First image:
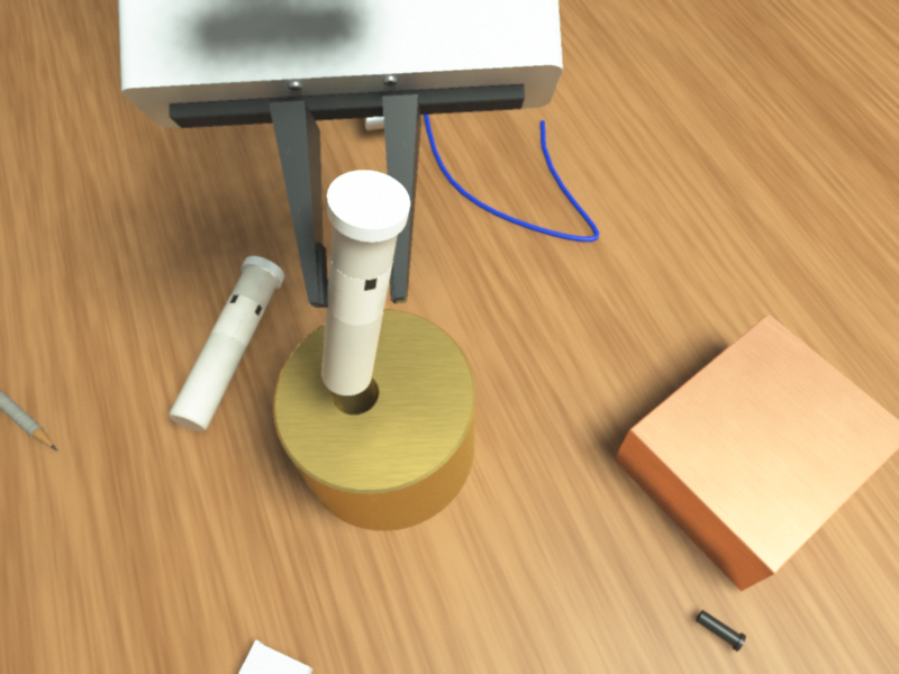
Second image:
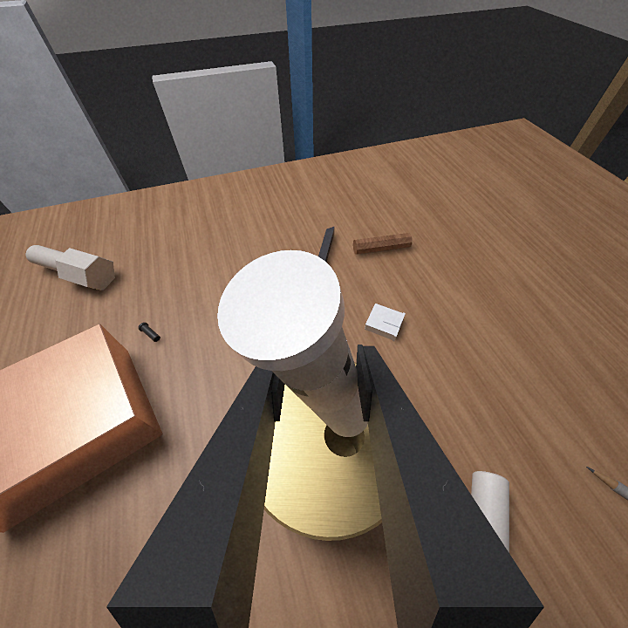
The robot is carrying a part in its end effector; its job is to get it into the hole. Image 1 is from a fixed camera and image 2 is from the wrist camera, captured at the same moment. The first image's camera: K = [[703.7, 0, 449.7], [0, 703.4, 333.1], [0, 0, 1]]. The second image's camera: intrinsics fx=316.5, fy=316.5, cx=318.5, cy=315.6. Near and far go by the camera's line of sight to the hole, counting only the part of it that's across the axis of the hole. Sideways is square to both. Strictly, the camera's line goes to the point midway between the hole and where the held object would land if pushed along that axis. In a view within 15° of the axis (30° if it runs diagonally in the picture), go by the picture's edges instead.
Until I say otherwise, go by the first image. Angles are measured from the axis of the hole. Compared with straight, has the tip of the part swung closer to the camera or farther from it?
closer

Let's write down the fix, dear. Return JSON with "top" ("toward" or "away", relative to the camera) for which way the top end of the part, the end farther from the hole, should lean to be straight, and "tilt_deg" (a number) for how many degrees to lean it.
{"top": "toward", "tilt_deg": 2}

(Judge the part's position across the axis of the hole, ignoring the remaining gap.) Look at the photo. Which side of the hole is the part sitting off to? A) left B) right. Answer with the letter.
A

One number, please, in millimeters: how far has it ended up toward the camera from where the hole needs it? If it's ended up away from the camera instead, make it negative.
+3.1 mm

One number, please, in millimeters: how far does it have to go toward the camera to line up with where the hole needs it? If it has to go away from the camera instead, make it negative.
-3.1 mm

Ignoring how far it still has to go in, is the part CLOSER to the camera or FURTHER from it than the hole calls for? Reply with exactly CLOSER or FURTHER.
CLOSER

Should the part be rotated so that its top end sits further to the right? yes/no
no

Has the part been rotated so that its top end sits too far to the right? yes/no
yes

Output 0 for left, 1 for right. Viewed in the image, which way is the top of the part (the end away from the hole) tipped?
1
